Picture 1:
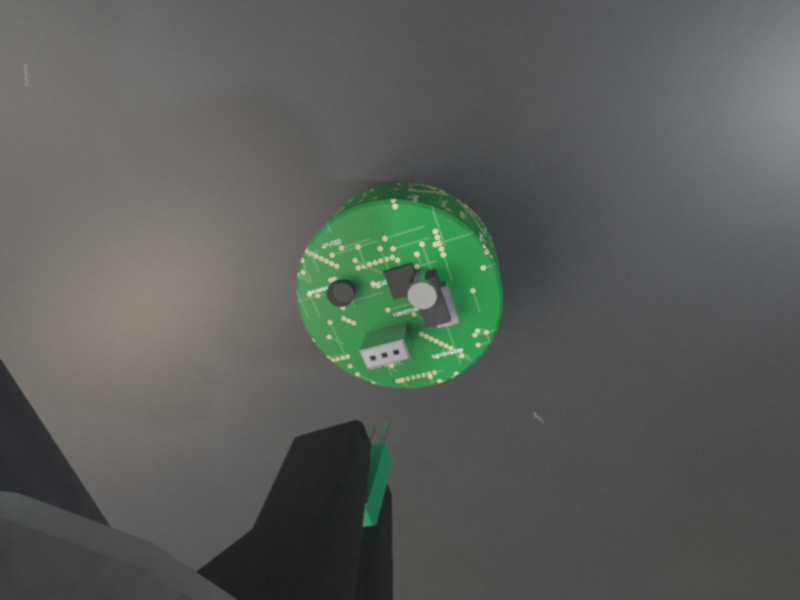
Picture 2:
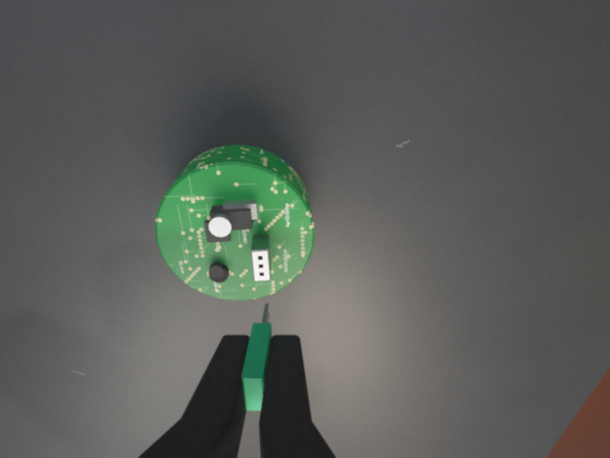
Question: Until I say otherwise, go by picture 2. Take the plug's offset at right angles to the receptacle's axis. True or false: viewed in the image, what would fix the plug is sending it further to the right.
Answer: False

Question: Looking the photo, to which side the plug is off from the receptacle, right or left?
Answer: Right

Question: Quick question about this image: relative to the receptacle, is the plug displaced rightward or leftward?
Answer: It's displaced rightward.

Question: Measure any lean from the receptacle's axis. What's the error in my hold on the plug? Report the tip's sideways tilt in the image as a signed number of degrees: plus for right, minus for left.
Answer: 5°
